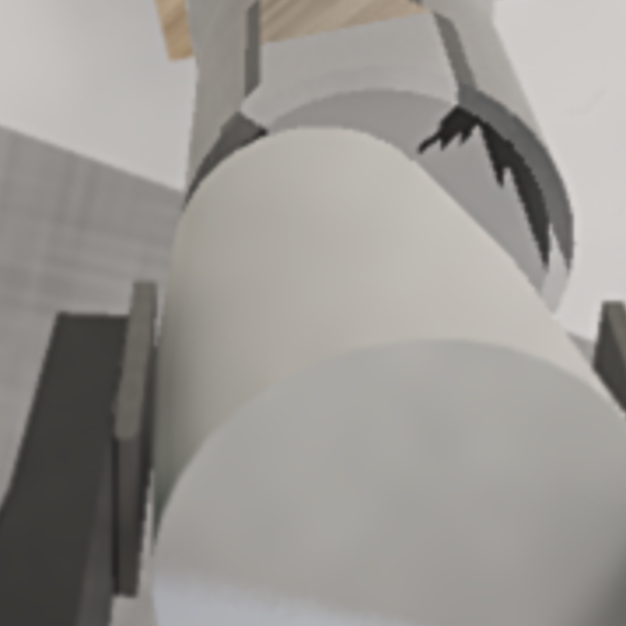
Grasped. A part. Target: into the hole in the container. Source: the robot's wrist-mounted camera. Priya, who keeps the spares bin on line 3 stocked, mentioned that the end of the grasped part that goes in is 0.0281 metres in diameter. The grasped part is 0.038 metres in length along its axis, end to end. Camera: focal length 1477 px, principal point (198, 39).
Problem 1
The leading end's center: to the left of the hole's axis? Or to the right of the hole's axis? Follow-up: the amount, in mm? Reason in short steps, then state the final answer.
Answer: Leading end at (312, 256), hole at (375, 249)
Gap along the axis ≈ 1.5 mm
Pushed straight in, it lands at (311, 247)
Its miss has a component of 62.8 px to the left
Scale that way ≈ 12.19 px/mm
Offset = 62.8 / 12.19 = 5.2 mm
Final answer: left, 5.2 mm
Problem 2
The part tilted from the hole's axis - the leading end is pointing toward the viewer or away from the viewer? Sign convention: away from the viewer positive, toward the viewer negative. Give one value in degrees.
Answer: 0
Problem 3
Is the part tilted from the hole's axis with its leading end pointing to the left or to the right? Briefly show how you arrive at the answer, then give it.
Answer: Leading end at (312, 256)
30 mm back along its center line: (383, 479)
If it were straight, that would be at (327, 486)
The difference has a component of 57.3 px to the right
At about 16.1 px/mm, that's 57.3 / 16.1 = 3.6 mm
Its rear end leans asin(3.6 / 30) = 7° that way, so its leading end points to the left
Final answer: left
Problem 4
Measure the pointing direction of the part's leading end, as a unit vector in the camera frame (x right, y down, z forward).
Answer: [-0.08, -0.32, 0.94]
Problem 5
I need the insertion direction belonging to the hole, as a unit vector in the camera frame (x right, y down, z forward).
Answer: [0.04, -0.34, 0.94]
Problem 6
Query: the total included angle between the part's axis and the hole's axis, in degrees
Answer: 7°
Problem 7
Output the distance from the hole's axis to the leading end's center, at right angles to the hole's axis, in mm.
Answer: 5.2 mm
